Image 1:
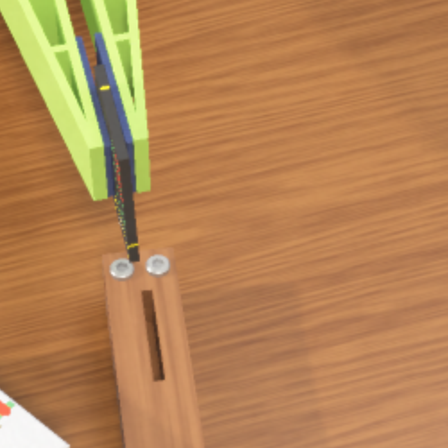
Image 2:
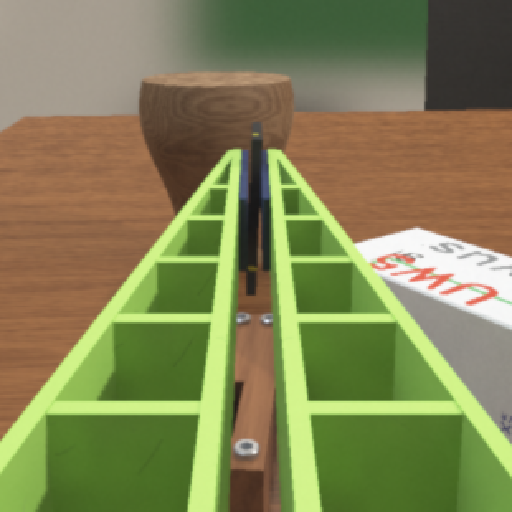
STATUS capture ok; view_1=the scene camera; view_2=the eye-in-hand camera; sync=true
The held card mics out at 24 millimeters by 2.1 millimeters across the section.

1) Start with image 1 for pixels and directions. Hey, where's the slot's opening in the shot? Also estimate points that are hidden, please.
(153, 333)
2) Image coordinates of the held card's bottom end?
(123, 216)
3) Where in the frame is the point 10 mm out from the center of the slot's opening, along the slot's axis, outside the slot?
(152, 307)
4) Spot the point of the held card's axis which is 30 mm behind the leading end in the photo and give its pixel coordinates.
(111, 117)
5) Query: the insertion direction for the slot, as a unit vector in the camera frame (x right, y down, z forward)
[0.09, 0.57, 0.82]
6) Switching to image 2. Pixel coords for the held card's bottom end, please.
(251, 275)
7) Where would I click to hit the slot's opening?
(233, 406)
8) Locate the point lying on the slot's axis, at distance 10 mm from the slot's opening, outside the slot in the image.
(232, 366)
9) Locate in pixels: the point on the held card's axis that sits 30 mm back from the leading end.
(256, 139)
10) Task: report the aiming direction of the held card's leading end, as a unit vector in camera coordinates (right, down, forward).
[-0.04, 0.99, 0.13]
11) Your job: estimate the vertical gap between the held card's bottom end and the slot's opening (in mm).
34.1 mm
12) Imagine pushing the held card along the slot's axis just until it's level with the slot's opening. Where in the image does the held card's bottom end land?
(251, 421)
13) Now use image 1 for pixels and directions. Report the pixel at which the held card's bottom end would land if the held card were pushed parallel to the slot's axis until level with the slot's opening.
(127, 314)
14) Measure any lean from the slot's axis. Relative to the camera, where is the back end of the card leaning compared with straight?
Toward the camera
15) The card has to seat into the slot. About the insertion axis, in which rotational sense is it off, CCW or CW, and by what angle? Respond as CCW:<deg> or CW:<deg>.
CCW:5
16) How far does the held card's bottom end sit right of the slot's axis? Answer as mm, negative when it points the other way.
-5.4
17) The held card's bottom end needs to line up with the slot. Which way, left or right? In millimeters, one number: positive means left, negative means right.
-5.4
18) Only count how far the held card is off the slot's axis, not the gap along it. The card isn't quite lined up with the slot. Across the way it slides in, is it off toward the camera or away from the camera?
away
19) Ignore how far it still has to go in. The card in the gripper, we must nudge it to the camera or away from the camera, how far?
To the camera, 5.5 mm.
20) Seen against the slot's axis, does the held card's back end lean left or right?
left
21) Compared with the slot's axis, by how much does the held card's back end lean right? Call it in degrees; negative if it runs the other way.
-2
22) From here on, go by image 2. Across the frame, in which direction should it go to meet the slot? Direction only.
left
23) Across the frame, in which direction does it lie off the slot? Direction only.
right
